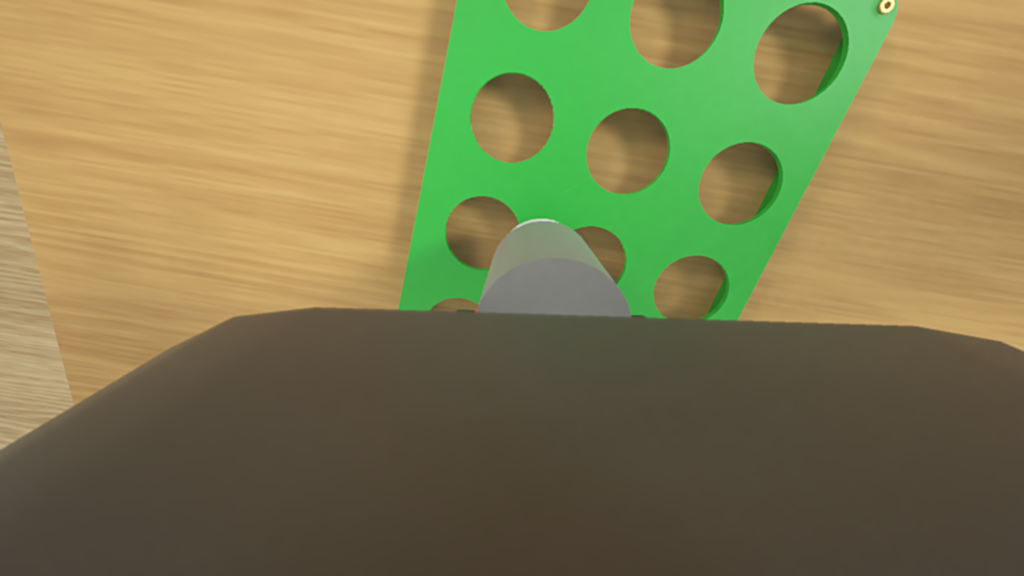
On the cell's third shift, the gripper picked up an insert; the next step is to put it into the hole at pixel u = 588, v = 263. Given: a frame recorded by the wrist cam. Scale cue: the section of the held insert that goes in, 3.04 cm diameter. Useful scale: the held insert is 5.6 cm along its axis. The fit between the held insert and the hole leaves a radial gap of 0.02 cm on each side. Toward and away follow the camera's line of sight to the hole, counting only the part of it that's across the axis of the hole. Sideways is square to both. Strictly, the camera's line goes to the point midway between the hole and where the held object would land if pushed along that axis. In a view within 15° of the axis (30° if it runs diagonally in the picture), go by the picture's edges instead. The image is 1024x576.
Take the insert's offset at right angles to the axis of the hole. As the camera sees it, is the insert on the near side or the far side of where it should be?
the near side
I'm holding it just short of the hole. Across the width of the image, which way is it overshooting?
To the left.
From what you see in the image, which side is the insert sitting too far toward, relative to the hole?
The left
